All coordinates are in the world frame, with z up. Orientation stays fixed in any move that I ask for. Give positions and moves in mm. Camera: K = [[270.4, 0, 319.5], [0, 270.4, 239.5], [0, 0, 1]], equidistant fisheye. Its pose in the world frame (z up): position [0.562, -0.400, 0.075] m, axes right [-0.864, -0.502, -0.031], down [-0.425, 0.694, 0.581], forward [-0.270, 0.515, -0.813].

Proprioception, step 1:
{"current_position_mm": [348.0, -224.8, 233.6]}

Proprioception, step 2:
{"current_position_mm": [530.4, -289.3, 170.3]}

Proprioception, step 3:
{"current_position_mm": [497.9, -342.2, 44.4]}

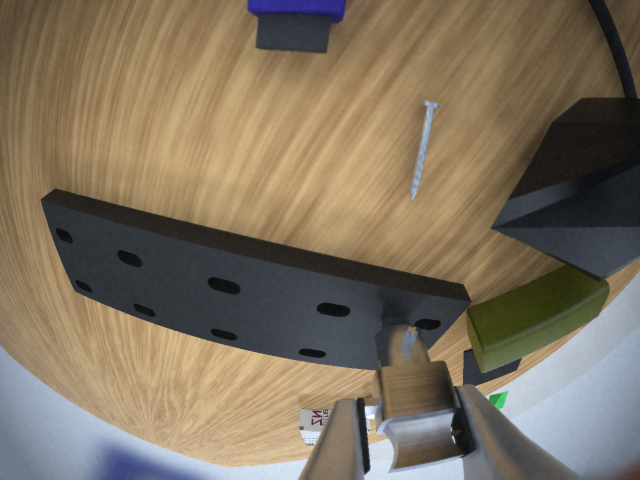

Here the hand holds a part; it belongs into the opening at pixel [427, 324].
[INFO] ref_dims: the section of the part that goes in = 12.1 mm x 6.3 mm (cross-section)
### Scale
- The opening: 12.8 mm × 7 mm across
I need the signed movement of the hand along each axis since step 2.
[-32.5, -52.9, -125.9]

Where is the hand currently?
[497.9, -342.2, 44.4]

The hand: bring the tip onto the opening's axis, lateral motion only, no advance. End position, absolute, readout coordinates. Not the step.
[482.8, -346.9, 44.4]
